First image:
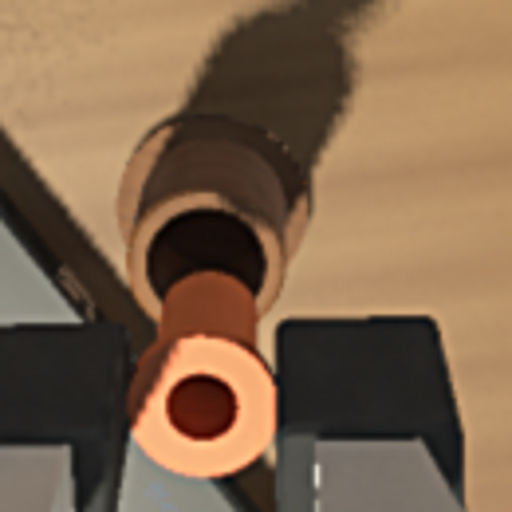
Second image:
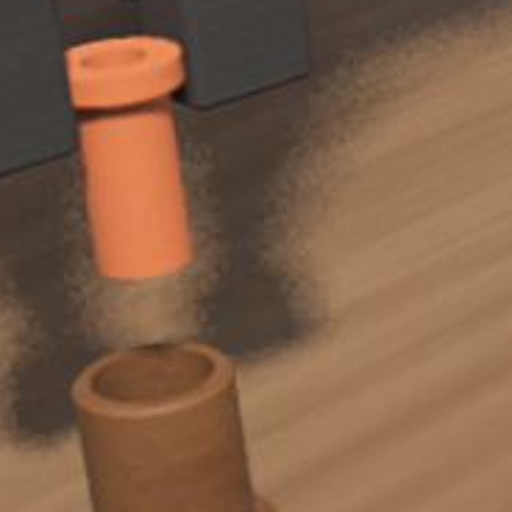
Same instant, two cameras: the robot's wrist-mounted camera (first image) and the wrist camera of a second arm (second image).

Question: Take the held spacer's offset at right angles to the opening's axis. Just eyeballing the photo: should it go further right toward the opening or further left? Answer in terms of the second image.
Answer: It should go further left.
